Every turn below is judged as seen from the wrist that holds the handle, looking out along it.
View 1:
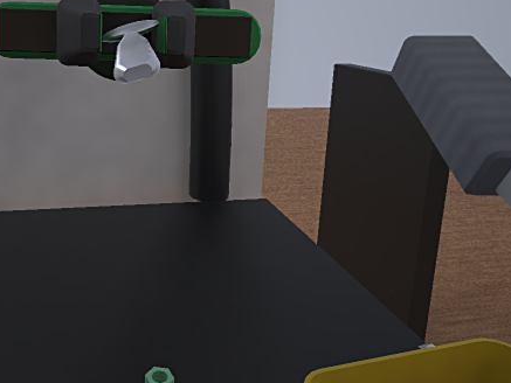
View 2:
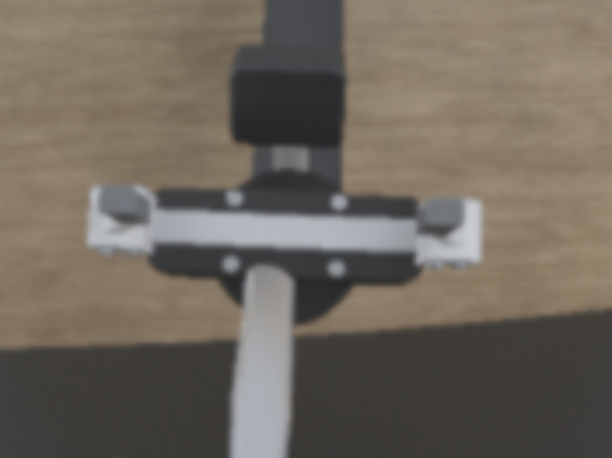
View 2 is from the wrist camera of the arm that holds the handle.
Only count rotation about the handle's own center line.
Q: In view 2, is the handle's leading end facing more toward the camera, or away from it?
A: away
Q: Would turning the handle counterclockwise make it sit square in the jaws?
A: yes
